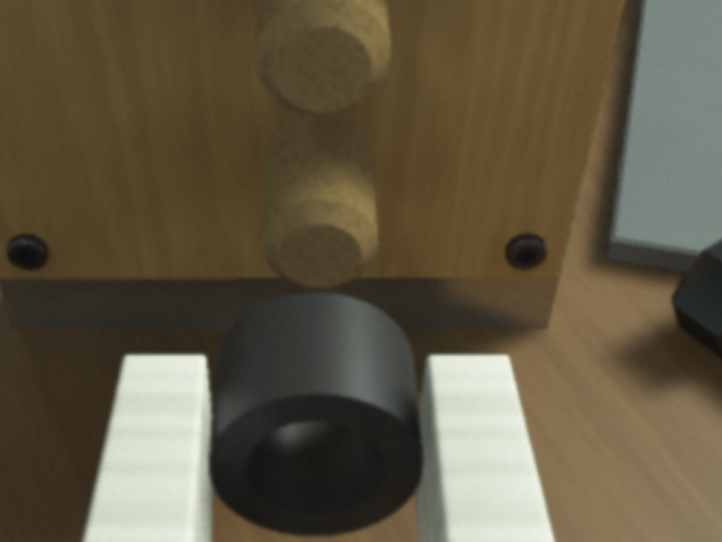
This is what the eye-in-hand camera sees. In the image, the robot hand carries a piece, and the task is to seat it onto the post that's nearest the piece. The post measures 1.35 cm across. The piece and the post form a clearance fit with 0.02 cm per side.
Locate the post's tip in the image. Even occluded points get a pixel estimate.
(319, 256)

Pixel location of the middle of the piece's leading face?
(313, 367)

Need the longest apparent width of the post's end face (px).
84 px

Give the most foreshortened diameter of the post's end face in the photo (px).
63 px

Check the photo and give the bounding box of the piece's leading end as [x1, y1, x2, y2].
[214, 291, 412, 434]

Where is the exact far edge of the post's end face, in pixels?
(320, 287)

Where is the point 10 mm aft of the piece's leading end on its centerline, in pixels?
(315, 434)

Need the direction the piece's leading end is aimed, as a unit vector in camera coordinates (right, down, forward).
[-0.01, -0.73, 0.68]

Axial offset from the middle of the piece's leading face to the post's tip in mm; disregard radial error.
14.5 mm

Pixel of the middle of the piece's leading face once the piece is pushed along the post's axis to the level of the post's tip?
(312, 276)

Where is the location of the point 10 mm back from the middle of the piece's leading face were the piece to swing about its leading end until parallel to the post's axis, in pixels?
(314, 438)

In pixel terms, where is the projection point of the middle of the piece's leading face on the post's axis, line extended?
(321, 348)

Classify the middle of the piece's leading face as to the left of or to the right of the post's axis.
left

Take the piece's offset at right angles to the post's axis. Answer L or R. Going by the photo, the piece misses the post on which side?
L

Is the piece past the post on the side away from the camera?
Yes

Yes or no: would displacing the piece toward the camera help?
Yes

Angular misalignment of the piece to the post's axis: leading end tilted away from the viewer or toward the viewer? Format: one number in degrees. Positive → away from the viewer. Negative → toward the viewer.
3.9

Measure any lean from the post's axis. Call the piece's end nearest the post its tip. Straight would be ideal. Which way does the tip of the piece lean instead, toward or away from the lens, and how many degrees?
Away from the lens, 3.9°
